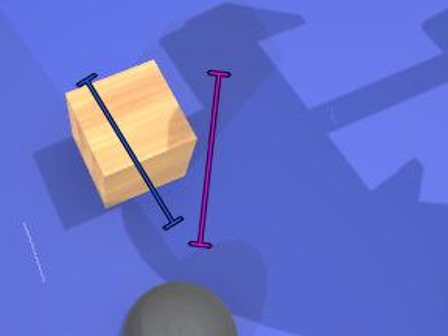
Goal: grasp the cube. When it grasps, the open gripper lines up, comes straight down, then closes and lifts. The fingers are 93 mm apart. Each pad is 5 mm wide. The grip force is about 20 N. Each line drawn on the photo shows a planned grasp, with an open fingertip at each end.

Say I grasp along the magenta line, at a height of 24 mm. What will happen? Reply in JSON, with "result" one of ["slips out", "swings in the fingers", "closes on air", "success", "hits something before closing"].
{"result": "closes on air"}
